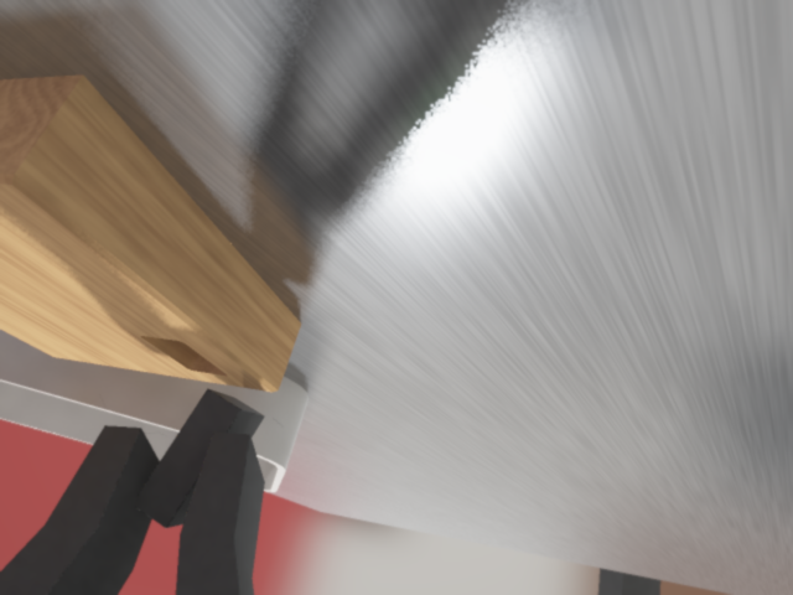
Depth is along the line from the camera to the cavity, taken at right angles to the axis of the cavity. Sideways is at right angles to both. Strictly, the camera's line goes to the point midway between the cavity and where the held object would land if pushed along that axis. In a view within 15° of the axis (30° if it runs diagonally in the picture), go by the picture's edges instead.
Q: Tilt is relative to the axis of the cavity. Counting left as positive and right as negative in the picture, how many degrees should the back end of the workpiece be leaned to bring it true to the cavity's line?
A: -11°
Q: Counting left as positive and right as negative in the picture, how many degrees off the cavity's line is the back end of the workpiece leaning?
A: 11°
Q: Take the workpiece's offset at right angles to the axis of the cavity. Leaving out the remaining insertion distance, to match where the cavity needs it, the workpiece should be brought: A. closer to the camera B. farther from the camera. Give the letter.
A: A
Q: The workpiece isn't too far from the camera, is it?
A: Yes, it is.
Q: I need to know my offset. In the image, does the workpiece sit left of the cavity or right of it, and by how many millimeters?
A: Right of it, 13.5 mm
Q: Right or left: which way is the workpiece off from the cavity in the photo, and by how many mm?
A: Right, 13.5 mm
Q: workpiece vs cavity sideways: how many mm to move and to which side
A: 13.5 mm, left
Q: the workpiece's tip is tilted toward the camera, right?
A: yes
